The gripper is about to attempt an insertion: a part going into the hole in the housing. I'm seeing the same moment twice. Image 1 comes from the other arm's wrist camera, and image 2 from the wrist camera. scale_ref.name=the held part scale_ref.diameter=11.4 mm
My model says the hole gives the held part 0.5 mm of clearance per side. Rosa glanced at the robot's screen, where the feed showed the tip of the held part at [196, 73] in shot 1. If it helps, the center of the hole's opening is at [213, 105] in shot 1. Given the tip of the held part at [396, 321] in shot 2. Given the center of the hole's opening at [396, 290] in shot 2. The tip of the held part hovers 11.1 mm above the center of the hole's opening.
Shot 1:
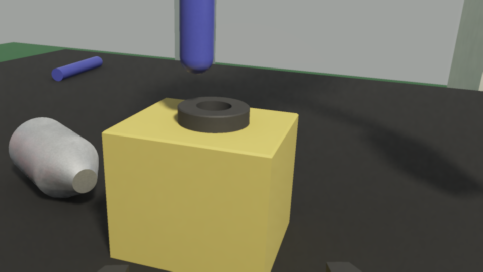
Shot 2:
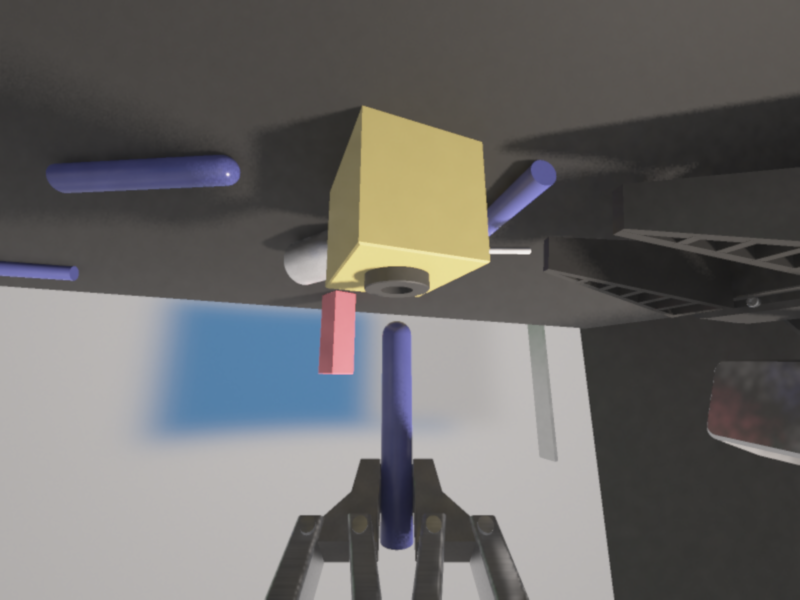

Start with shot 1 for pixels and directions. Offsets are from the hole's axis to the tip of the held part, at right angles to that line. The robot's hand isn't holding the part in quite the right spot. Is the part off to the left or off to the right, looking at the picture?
It's off to the left.

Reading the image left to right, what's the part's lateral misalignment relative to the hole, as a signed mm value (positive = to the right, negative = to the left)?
-6.0 mm
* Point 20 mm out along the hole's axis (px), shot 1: [215, 47]
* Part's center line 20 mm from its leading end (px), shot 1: [196, 12]
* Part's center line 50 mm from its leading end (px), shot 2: [396, 458]
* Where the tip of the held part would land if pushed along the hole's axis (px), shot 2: [396, 294]
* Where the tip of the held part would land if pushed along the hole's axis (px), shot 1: [196, 105]
